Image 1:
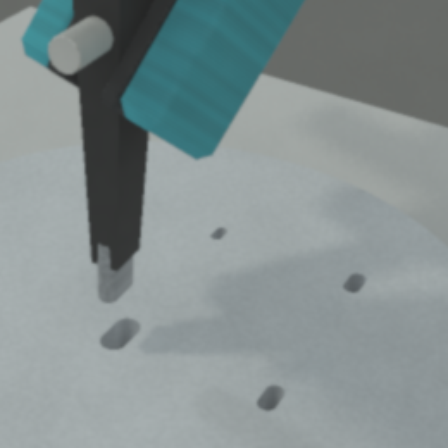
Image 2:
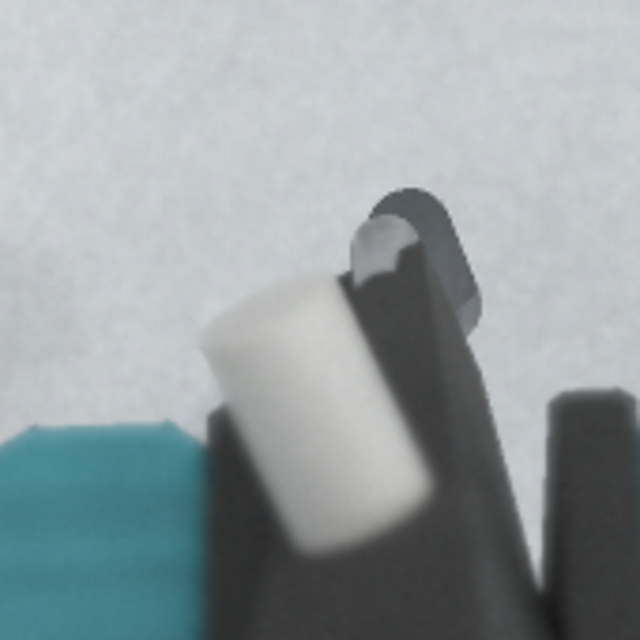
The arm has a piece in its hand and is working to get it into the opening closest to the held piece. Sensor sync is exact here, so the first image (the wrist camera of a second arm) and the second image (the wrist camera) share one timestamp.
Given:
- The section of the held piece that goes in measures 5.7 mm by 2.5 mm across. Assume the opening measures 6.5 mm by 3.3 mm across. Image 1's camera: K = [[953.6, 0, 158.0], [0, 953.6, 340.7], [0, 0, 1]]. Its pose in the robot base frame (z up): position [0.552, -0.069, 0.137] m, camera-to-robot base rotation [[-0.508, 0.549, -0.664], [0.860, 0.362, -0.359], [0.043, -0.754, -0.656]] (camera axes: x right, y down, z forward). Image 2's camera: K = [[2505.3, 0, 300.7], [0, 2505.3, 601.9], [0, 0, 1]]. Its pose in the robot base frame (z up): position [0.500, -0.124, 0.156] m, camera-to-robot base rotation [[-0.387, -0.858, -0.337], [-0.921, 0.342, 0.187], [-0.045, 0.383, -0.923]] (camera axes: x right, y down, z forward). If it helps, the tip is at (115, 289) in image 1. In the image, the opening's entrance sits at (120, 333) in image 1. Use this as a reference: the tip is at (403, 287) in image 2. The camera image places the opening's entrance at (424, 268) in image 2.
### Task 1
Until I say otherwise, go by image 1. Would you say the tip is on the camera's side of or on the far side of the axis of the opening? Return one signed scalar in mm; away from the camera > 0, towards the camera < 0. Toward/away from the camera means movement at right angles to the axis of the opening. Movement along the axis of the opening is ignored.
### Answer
-1.4

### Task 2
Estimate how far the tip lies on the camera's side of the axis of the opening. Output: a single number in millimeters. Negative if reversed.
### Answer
1.4

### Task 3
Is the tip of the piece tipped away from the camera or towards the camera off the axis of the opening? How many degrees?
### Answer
1 degree towards

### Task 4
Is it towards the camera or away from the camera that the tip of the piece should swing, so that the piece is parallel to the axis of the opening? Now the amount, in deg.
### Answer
1 degree away

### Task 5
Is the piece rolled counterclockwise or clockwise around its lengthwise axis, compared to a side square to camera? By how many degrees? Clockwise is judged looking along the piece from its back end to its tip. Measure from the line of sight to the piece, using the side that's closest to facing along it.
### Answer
30 degrees clockwise

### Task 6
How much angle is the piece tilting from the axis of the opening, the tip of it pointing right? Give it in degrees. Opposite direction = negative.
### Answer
1

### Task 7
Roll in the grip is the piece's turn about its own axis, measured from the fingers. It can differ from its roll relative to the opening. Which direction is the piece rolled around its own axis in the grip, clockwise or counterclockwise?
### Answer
Counterclockwise
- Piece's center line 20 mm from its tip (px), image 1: (116, 132)
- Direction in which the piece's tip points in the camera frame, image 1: [-0.03, 0.77, 0.64]
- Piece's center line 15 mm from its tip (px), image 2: (412, 423)
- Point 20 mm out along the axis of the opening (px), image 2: (425, 433)
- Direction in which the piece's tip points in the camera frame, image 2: [0.02, -0.39, 0.92]
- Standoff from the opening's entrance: 7.9 mm
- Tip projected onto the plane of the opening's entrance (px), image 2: (405, 232)
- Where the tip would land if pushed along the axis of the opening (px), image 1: (114, 341)

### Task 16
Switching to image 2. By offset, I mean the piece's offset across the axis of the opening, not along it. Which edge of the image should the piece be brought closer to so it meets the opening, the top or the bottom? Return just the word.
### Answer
bottom

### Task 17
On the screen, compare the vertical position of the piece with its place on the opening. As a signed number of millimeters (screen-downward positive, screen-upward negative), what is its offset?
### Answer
-1.4 mm

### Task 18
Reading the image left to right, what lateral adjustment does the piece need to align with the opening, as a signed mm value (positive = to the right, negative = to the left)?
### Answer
+0.8 mm

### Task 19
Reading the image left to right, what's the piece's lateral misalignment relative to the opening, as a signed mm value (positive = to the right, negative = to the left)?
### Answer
-0.8 mm
